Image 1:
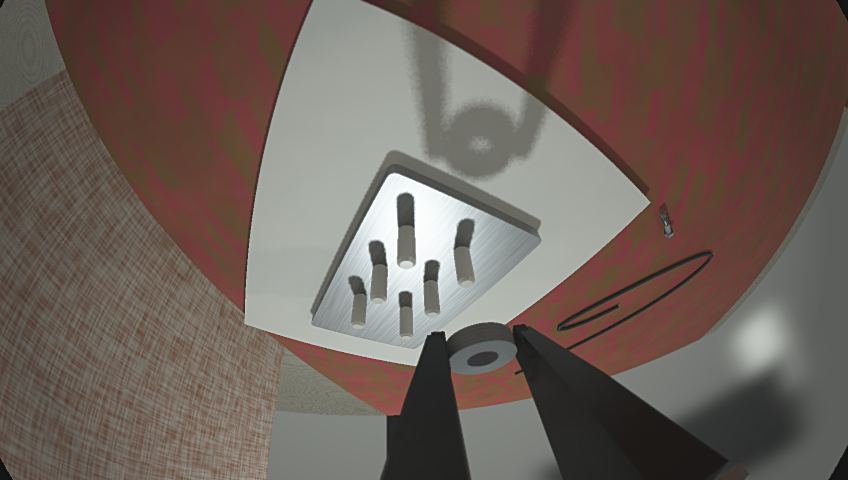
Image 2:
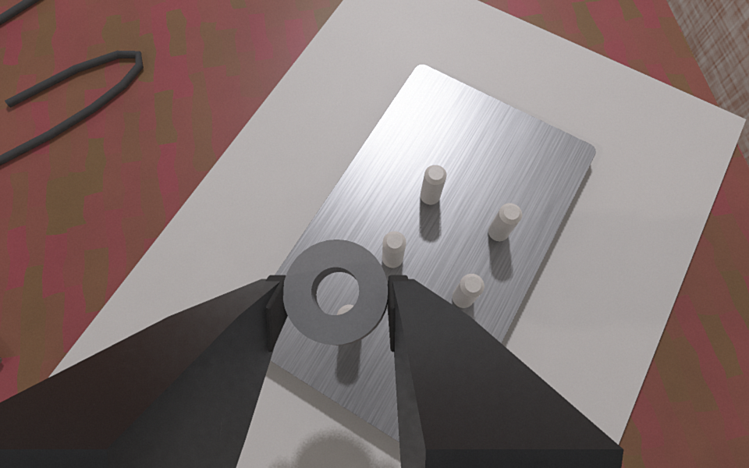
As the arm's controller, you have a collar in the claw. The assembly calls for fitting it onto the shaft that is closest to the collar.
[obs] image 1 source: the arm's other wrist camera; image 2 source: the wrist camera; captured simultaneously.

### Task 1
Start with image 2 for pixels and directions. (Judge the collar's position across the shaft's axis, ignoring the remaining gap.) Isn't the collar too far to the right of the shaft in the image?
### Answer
No

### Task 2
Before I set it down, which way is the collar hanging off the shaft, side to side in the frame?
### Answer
Left

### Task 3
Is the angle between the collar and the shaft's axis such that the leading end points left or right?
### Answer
right

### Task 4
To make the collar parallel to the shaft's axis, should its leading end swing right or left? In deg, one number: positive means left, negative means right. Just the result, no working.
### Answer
3

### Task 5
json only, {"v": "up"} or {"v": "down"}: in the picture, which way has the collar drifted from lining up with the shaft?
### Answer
{"v": "up"}

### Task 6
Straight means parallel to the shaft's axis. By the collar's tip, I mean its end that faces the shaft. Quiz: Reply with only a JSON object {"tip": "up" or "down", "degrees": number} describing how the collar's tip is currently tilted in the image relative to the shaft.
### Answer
{"tip": "up", "degrees": 6}

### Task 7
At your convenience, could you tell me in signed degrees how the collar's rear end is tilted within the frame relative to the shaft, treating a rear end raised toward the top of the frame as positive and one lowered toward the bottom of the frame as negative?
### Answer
-6°
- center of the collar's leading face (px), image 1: (478, 341)
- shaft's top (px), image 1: (466, 284)
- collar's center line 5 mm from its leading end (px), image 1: (480, 350)
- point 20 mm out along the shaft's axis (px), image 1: (472, 318)
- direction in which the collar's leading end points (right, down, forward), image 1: [-0.08, -0.61, 0.79]
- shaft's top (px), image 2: (348, 316)
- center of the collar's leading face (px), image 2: (338, 294)
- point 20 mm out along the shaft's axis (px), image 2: (345, 305)
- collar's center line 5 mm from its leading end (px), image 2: (336, 292)
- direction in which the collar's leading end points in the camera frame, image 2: [0.05, 0.23, 0.97]
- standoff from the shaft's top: 31 mm
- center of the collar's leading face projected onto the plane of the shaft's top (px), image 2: (344, 313)
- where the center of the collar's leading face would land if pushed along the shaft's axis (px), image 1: (469, 285)

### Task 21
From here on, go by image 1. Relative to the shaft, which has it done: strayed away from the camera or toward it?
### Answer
away

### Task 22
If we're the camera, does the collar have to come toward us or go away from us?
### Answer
toward us

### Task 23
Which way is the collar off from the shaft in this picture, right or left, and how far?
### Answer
Right, 1 mm

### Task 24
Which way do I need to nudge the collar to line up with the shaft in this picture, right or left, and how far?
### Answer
Left, 1 mm
